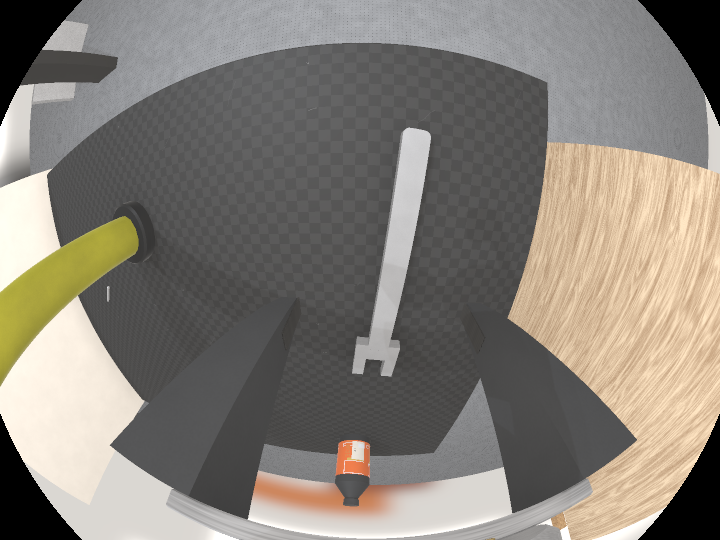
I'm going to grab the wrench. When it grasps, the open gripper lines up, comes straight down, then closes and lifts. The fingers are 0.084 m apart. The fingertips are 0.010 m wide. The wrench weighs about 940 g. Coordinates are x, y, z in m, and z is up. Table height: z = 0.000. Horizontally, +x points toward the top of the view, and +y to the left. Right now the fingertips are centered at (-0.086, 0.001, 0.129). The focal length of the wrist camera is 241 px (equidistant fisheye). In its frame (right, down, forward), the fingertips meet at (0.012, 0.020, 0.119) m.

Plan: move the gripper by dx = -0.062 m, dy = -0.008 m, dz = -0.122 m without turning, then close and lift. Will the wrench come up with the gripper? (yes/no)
yes

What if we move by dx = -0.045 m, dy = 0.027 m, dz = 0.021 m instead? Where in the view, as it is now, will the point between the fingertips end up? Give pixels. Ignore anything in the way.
(331, 394)

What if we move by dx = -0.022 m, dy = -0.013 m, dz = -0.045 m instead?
(396, 297)
